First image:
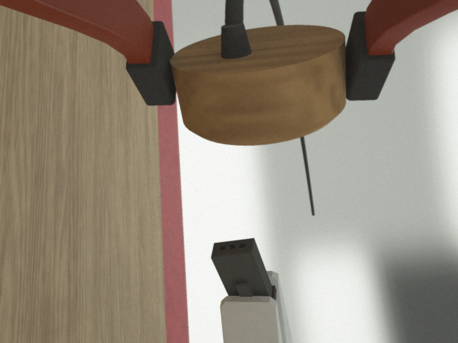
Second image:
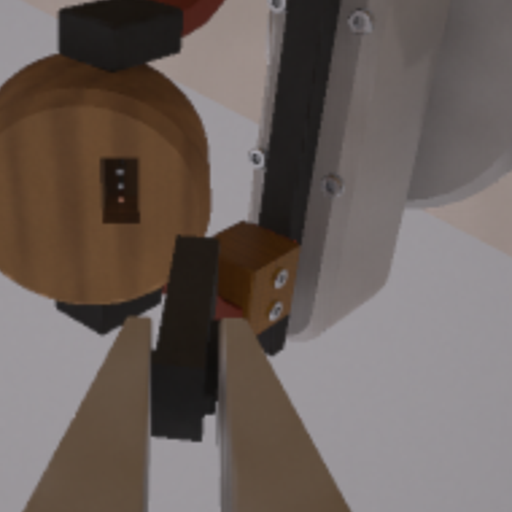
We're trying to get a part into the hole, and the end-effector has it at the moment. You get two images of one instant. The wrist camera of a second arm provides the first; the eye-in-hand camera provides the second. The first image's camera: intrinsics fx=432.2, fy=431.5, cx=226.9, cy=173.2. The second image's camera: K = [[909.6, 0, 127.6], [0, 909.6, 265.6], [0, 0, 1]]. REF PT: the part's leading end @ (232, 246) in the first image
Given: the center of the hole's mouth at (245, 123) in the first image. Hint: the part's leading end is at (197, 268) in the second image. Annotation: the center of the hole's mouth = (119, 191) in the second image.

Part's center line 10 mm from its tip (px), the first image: (243, 274)
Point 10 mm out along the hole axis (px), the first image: (250, 161)
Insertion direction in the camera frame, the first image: [-0.14, -0.86, -0.49]
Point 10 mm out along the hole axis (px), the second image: (115, 227)
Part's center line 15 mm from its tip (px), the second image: (183, 362)
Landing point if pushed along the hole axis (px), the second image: (194, 159)
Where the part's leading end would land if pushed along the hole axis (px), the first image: (214, 146)

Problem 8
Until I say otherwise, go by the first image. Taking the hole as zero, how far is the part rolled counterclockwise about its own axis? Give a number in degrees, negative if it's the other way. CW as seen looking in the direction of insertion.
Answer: -1

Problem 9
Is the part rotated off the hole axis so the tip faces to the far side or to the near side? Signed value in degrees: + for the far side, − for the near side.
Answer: -5

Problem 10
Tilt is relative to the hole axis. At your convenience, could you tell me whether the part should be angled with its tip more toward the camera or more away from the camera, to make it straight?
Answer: Away

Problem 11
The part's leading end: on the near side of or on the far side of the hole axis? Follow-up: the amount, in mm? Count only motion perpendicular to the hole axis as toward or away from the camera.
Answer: 9.6 mm to the near side

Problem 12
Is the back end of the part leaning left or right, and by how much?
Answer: Right, 9°

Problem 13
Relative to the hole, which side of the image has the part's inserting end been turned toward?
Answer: Left
